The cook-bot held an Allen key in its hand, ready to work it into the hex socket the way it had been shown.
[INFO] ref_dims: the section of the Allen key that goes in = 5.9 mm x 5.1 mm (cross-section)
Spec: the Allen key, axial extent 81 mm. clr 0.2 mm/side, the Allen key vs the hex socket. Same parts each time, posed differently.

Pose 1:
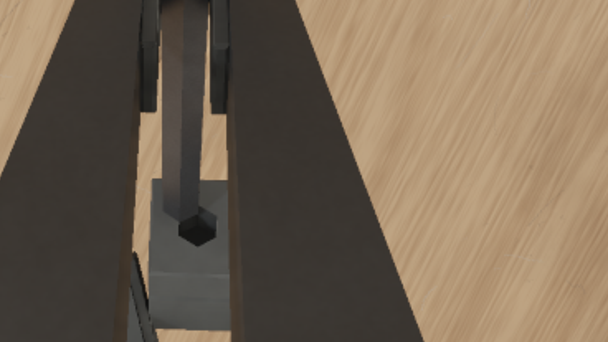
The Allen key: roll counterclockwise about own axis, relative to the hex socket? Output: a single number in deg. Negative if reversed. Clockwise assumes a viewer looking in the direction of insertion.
-3
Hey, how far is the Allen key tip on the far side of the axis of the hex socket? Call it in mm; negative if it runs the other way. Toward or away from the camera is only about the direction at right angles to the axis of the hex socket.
+3
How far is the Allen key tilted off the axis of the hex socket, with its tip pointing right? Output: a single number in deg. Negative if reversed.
0
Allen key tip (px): [180, 203]
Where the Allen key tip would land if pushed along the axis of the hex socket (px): [180, 204]

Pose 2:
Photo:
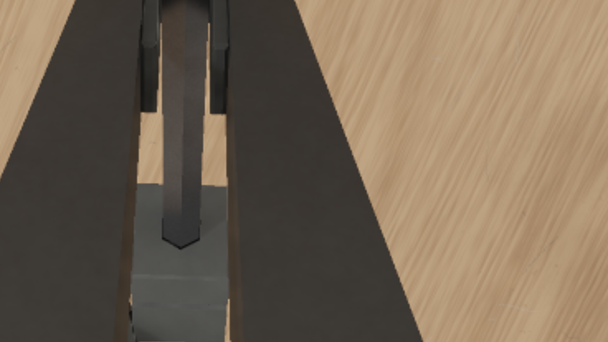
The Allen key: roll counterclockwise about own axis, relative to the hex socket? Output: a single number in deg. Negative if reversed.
0
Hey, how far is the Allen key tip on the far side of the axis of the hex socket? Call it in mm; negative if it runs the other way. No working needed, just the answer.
0
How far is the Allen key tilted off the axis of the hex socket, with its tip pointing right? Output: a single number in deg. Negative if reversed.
0
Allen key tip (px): [181, 228]
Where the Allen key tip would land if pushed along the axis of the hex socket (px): [181, 229]
